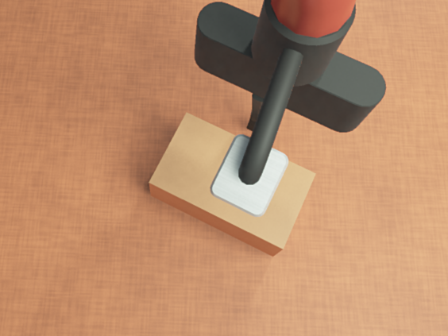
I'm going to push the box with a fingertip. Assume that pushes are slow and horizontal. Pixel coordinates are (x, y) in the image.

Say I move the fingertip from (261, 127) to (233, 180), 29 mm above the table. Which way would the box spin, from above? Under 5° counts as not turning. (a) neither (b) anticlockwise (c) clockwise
a
